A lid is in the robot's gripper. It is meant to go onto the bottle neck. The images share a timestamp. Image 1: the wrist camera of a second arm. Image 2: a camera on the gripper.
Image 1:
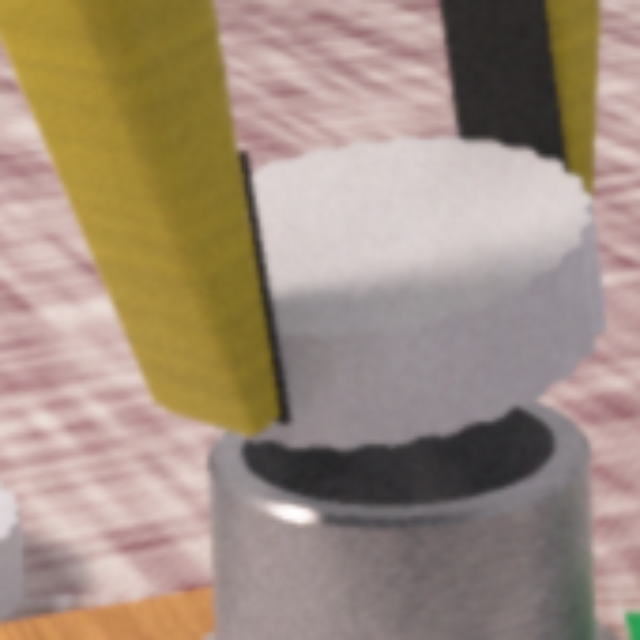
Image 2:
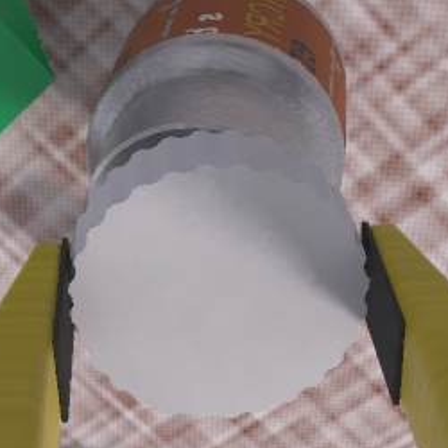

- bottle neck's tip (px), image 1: [398, 445]
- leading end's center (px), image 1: [385, 335]
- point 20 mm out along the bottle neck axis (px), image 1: [391, 251]
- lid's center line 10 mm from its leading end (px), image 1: [371, 242]
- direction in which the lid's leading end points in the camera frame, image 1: [0.14, 0.96, 0.26]
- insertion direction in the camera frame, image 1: [0.04, 0.99, 0.13]
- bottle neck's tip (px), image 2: [196, 231]
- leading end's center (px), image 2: [213, 260]
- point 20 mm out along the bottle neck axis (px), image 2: [180, 297]
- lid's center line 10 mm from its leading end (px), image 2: [218, 295]
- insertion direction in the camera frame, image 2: [0.16, -0.52, 0.84]
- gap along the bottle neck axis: 13 mm
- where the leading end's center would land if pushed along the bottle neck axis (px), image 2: [222, 218]
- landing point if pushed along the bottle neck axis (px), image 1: [389, 463]

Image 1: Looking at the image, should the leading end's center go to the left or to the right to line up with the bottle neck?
right

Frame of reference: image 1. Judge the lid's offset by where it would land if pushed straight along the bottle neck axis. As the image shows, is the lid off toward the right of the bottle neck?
No

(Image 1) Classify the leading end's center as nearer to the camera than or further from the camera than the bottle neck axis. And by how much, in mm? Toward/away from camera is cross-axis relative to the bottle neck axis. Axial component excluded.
nearer, 5 mm

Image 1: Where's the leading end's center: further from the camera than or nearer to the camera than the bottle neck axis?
nearer

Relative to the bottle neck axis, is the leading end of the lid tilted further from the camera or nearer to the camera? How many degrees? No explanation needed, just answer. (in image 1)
further, 8 degrees

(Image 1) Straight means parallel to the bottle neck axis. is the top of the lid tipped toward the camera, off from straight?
yes

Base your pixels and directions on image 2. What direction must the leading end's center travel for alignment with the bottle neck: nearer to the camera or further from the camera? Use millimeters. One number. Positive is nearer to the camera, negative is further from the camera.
-3

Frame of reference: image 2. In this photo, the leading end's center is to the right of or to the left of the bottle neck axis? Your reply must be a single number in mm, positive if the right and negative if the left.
4

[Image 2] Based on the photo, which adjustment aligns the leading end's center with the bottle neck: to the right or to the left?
left
